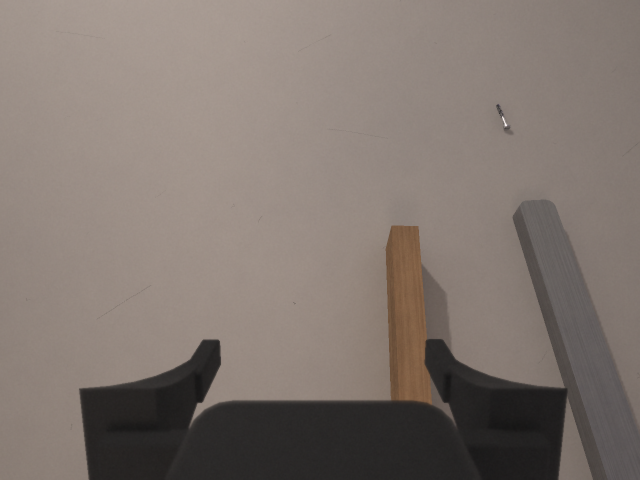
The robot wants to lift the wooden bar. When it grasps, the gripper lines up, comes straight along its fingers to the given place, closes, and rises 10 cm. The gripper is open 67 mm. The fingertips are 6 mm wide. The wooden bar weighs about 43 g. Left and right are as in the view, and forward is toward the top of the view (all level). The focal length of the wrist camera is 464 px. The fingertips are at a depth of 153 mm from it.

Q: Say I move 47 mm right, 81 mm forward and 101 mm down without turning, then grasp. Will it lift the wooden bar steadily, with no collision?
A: Yes.
